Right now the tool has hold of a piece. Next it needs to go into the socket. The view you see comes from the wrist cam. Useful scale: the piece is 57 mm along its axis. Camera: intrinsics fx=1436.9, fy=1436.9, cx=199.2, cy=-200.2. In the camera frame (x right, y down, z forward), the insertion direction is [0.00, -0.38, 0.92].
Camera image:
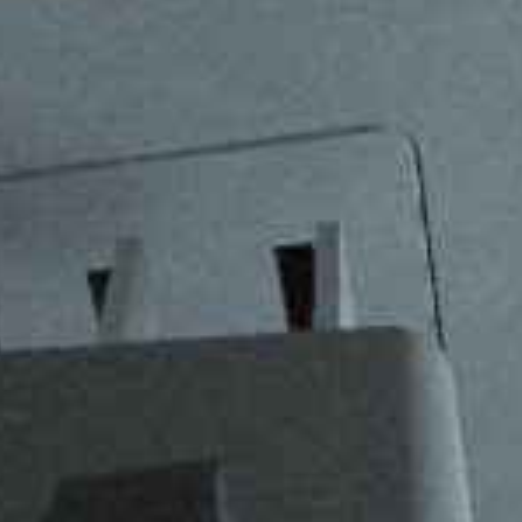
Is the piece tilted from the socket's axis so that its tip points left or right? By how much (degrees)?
Right, 5°
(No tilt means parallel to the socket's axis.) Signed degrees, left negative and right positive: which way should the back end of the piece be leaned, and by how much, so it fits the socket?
+5°
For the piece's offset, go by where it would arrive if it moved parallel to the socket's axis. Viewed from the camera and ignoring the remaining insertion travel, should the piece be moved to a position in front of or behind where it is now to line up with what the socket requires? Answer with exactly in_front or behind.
behind
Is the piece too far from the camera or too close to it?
Too close to the camera, by 6 mm.
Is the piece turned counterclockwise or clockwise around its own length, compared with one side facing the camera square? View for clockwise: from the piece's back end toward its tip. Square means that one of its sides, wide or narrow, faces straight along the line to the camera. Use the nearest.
Counterclockwise
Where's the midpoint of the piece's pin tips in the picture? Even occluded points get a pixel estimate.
(236, 265)
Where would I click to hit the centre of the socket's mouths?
(207, 300)
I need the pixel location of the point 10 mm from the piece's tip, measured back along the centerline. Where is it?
(224, 383)
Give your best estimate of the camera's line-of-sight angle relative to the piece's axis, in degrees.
41°
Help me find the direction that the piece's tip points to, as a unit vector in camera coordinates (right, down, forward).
[0.09, -0.38, 0.92]
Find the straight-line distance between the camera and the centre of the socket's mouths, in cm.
10.3 cm
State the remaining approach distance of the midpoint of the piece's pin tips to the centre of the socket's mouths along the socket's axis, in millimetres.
3 mm
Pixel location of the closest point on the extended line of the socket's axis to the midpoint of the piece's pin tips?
(207, 334)
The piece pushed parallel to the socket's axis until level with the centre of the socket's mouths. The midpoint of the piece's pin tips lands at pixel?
(235, 232)
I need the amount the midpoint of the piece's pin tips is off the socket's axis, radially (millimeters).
6 mm
